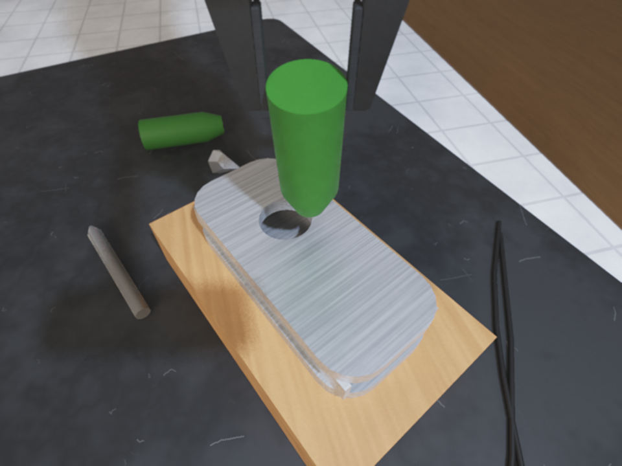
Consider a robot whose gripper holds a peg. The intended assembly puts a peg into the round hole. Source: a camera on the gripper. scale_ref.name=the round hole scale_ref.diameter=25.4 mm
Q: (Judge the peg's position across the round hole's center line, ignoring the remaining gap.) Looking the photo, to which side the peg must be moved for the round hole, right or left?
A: Left

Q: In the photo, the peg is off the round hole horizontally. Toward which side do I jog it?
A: The left side

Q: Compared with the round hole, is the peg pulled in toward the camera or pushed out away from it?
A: Pulled in

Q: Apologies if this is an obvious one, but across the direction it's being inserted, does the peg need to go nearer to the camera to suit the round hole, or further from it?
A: further

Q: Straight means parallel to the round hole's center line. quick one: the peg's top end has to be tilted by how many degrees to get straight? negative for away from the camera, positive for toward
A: -10.2°

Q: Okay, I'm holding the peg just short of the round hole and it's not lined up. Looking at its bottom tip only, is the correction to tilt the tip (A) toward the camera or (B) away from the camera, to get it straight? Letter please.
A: A

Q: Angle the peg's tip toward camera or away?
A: toward

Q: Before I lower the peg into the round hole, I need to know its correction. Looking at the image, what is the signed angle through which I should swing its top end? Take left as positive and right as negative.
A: -1.7°

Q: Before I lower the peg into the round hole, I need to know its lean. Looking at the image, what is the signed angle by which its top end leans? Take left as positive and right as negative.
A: 1.7°
